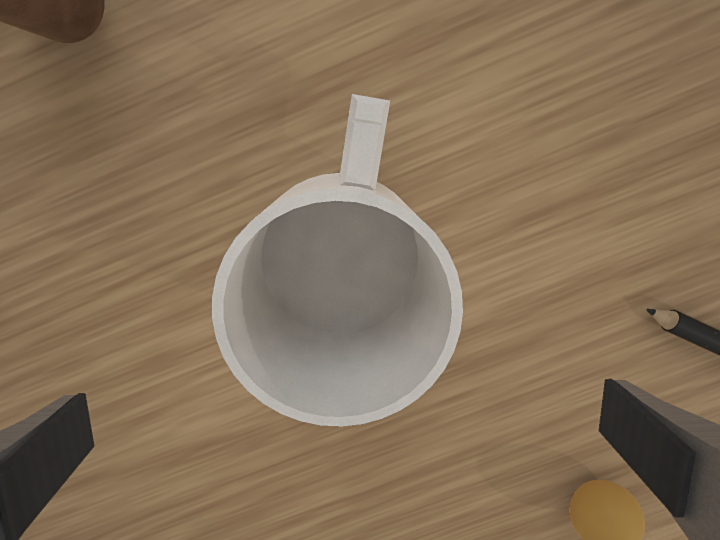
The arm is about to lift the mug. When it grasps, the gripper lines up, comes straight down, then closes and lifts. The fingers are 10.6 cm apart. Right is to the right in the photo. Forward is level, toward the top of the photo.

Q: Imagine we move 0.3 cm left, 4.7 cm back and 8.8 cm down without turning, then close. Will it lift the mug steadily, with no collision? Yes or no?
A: No

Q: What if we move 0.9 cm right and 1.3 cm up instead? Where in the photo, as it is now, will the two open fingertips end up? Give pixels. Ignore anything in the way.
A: (106, 459) and (687, 441)

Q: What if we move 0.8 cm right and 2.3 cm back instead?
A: (142, 512) and (622, 496)

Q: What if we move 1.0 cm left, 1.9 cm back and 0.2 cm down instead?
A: (62, 492) and (541, 476)

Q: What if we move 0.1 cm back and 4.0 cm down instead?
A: (162, 344) and (530, 335)

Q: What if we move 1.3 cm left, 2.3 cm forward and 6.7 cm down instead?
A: (142, 242) and (466, 236)

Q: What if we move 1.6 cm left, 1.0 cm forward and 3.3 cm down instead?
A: (86, 317) and (484, 307)

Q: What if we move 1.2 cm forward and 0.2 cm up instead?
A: (76, 369) and (613, 355)

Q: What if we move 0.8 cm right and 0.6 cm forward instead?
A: (125, 390) and (640, 376)
